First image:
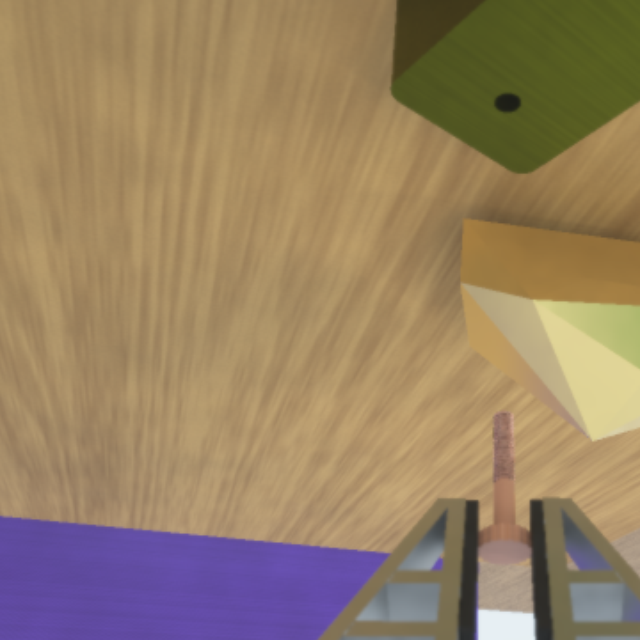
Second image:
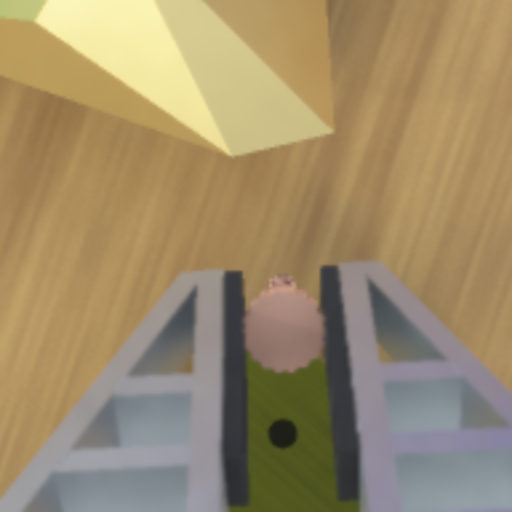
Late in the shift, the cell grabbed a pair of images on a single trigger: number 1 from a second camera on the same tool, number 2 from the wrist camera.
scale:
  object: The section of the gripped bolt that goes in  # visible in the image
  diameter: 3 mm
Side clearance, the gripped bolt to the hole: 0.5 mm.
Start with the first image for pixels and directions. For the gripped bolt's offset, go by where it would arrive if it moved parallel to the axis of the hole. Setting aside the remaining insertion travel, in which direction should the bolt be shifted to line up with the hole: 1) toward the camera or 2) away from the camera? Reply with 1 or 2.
1

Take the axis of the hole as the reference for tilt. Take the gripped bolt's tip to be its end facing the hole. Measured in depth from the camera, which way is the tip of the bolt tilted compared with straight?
Away from the camera

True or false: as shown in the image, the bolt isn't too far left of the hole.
False
